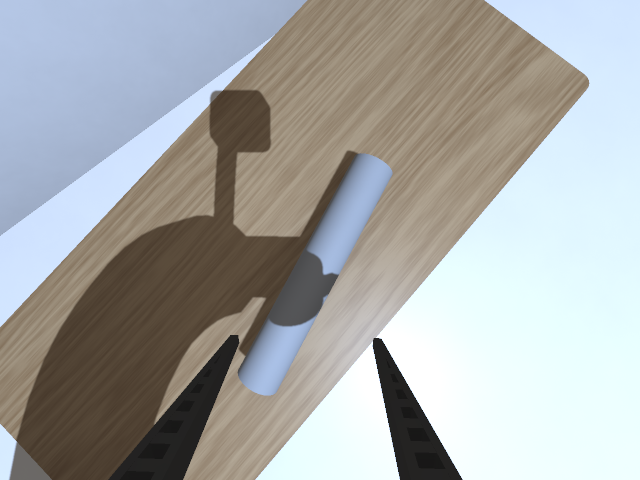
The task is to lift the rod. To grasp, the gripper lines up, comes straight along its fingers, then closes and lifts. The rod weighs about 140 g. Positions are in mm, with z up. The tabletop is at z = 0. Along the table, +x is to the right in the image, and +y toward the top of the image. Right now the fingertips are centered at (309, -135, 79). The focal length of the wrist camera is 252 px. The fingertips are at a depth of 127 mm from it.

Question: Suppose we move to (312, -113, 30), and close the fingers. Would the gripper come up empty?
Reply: Yes.

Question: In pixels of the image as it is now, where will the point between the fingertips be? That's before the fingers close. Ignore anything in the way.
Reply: (314, 286)

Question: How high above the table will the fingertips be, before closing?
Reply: 30 mm
